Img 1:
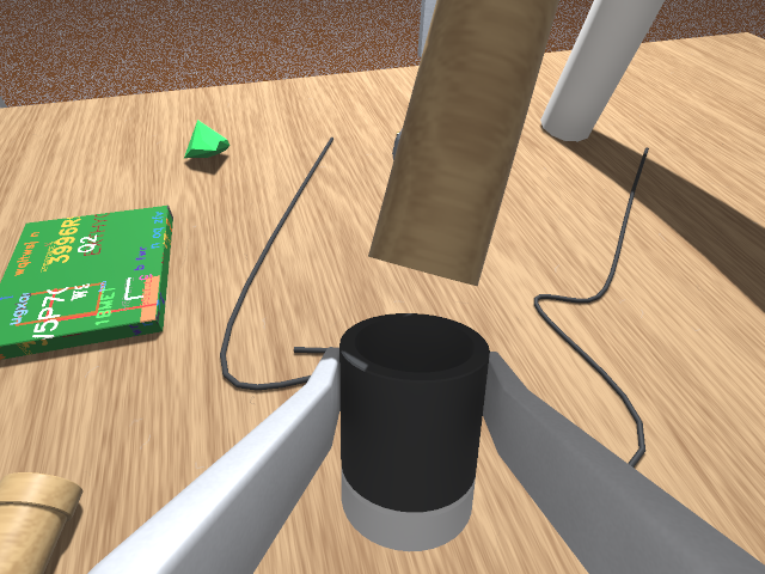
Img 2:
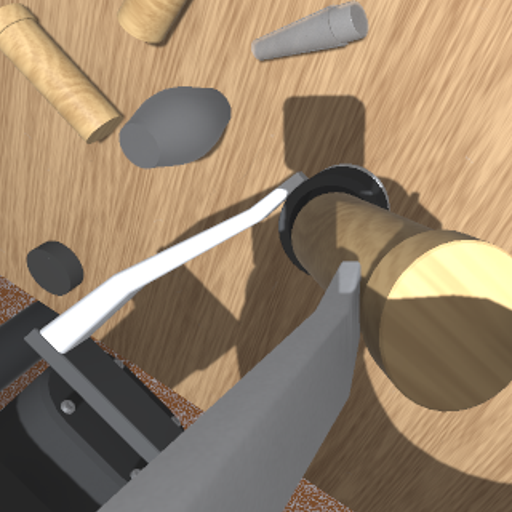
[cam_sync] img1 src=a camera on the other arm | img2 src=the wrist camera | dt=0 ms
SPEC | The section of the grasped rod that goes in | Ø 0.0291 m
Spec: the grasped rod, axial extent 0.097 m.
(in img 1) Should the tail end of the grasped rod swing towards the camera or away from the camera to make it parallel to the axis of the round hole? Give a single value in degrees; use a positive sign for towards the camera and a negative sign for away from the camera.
17
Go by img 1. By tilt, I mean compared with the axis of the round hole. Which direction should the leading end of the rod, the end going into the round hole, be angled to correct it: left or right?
right
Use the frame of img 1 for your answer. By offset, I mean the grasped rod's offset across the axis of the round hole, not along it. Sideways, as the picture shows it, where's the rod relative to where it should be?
Too far right
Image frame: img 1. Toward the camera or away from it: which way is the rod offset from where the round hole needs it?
Away
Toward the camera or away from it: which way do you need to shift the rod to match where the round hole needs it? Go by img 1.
Toward
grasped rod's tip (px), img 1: (422, 271)
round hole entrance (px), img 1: (414, 341)
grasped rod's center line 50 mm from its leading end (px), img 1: (475, 78)
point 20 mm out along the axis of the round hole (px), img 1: (417, 270)
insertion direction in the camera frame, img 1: [-0.02, 0.94, 0.34]
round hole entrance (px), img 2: (331, 228)
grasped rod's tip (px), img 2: (334, 235)
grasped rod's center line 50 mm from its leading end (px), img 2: (382, 269)
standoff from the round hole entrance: 18.7 mm
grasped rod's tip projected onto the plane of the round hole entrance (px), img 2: (340, 225)
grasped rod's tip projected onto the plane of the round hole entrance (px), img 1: (418, 336)
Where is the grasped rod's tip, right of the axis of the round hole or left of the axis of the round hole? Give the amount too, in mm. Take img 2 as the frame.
right, 3.3 mm
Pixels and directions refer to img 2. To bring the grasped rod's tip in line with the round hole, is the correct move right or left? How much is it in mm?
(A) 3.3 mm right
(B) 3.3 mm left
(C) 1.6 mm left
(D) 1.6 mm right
B
